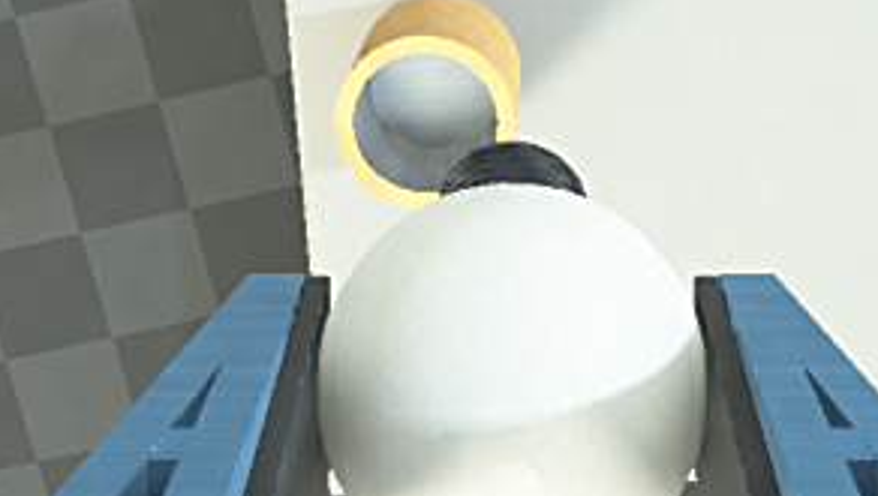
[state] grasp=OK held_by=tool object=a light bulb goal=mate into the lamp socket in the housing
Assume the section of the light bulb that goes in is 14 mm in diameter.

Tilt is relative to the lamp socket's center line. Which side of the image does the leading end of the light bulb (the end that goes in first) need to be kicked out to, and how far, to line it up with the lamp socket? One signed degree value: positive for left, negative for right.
-2°
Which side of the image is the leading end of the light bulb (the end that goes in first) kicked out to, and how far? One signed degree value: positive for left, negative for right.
2°
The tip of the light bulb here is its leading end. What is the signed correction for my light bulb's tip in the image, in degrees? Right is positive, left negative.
2°
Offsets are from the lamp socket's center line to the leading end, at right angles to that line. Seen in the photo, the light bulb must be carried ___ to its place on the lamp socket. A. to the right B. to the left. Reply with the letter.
B
